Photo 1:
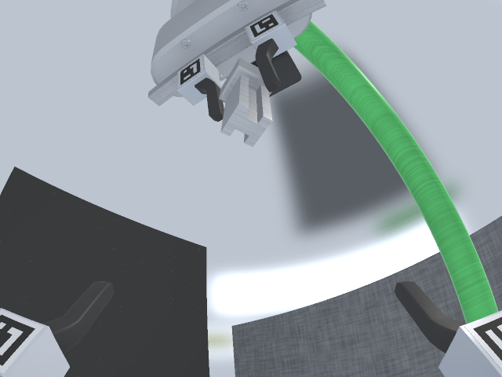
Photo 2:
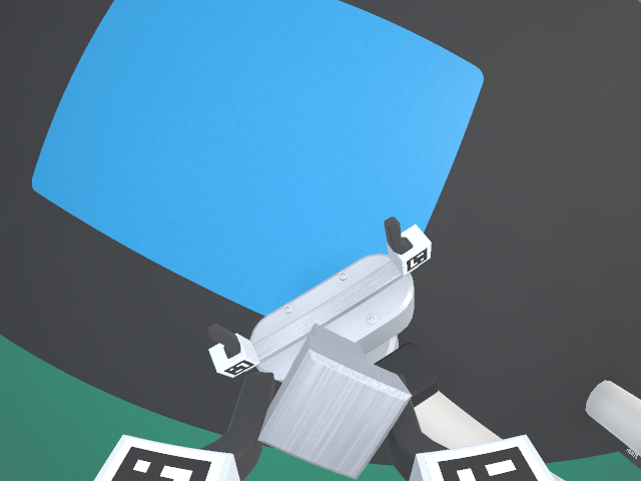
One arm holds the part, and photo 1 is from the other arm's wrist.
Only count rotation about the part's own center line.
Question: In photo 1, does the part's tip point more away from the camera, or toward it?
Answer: toward

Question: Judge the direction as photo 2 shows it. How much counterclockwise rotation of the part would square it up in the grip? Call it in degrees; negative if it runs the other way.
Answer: 27.7

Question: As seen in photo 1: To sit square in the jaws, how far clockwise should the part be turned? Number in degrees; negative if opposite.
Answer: 27.7

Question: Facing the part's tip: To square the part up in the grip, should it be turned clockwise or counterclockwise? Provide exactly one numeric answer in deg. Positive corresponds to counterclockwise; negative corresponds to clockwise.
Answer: -27.7

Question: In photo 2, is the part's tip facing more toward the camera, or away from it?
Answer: away
